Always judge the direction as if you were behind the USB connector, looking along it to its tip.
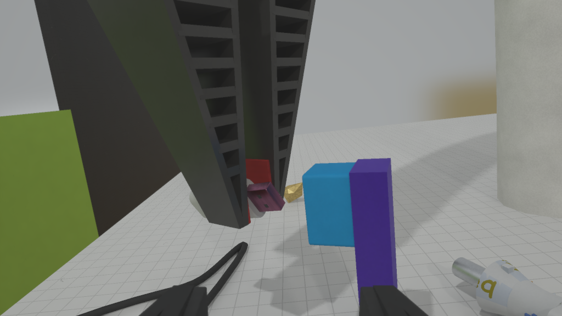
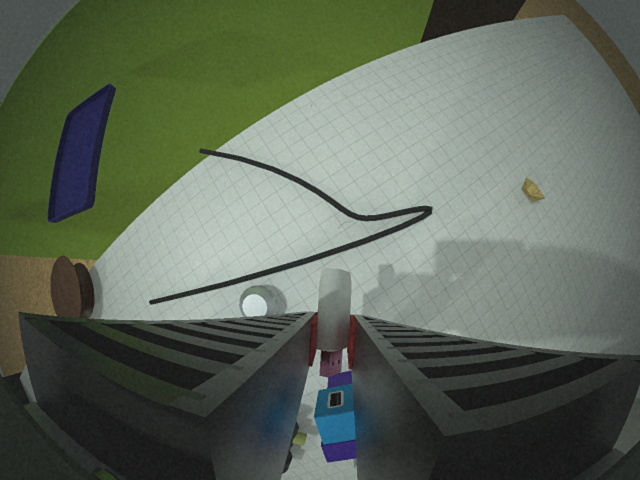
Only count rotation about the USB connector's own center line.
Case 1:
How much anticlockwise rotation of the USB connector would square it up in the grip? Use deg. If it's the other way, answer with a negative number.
+28
